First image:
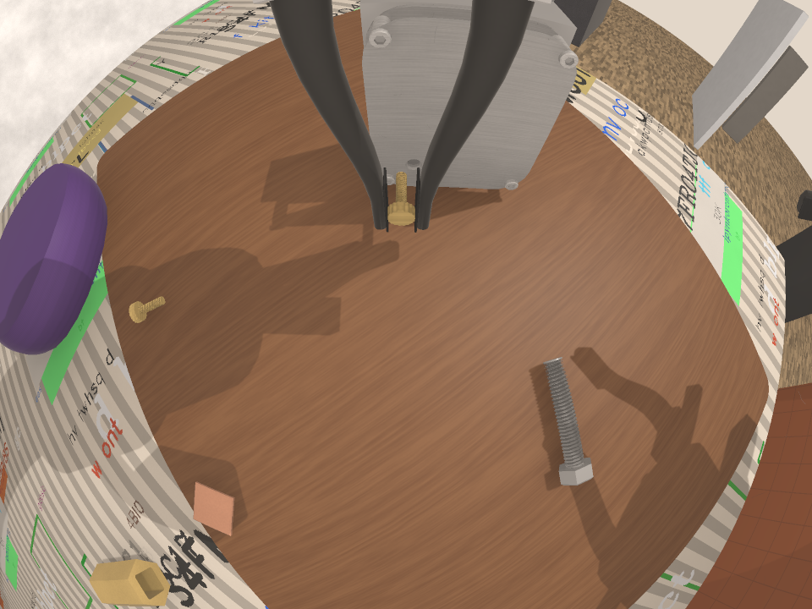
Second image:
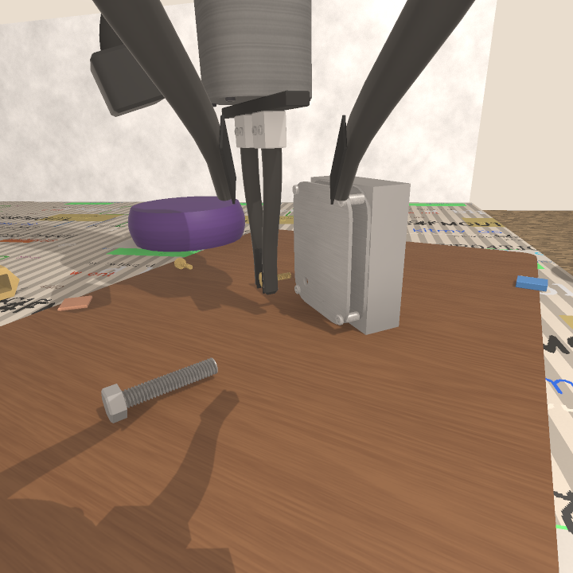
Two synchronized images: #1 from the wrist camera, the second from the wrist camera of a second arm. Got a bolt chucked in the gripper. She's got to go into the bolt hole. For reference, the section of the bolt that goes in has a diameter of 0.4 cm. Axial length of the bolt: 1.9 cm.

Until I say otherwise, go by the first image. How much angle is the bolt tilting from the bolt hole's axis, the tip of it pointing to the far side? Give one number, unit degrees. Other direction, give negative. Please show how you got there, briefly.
Tip at (401, 174)
10 mm back along its center line: (401, 196)
If it were straight, that would be at (401, 196)
The difference has a component of 0.0 px to the near side
At about 1.62 px/mm, that's 0.0 / 1.62 = 0.0 mm
Its tail end leans asin(0.0 / 10) = 0° that way
Final answer: 0

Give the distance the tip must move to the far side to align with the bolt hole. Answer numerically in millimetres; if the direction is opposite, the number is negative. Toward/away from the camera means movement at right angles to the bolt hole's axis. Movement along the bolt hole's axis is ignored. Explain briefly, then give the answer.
The first image: tip at (401, 174), bolt hole at (413, 164)
The second image: tip at (289, 275), bolt hole at (305, 281)
Let g be the gap along the axis, d the offset away from the first image's camera, and s the offset to the right in the first image
s ≈ -4.7 mm
In the first image it looks 3.7 mm out along the axis: 0.76 g + 0.65 d + 0.02 s = 3.7
In the second image it looks -5.6 mm across the axis (down is positive): 0.94 d + 0.35 s = -5.6
Solving: g = 8.6 mm, d = -4.2 mm
Final answer: 4.2

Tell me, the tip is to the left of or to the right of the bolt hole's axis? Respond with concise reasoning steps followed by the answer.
Tip at (401, 174), bolt hole at (413, 164)
Gap along the axis ≈ 8.5 mm
Pushed straight in, it lands at (401, 157)
Its miss has a component of 12.2 px left
Scale that way ≈ 2.62 px/mm
Offset = 12.2 / 2.62 = 4.7 mm
Final answer: left
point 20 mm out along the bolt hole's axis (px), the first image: (414, 206)
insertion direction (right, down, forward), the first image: [0.00, -0.96, 0.28]
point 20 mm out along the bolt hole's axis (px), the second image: (276, 286)
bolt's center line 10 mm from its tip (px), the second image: (275, 277)
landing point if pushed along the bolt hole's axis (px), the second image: (302, 273)

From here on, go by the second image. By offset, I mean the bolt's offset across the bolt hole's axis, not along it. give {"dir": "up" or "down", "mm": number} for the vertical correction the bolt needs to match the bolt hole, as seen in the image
{"dir": "down", "mm": 5.5}
